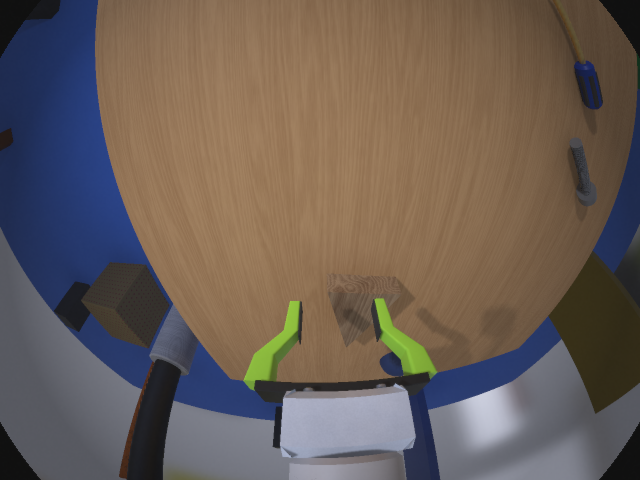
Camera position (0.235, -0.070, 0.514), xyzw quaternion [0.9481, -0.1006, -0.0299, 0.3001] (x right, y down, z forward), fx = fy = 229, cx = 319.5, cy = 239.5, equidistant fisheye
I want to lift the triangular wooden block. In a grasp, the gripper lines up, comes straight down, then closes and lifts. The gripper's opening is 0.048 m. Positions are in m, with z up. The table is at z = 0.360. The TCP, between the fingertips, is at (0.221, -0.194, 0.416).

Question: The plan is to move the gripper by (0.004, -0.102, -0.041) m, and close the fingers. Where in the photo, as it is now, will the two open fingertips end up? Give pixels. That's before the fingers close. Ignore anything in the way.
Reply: (331, 331) and (373, 329)

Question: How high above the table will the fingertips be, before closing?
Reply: 0.014 m

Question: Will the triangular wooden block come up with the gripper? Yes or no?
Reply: Yes

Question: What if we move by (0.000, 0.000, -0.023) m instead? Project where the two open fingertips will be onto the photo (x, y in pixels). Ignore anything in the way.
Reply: (303, 282) and (367, 281)

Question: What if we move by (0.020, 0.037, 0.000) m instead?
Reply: (319, 261) and (401, 259)

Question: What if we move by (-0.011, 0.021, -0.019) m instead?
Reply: (280, 268) and (349, 267)

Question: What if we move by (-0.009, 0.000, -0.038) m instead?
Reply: (293, 271) and (353, 270)

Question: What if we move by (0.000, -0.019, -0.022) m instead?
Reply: (309, 299) and (368, 297)

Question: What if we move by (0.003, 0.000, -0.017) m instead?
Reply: (307, 287) and (372, 285)

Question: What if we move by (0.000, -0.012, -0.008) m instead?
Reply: (306, 307) and (370, 305)

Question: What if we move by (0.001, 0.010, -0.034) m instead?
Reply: (302, 262) and (364, 261)
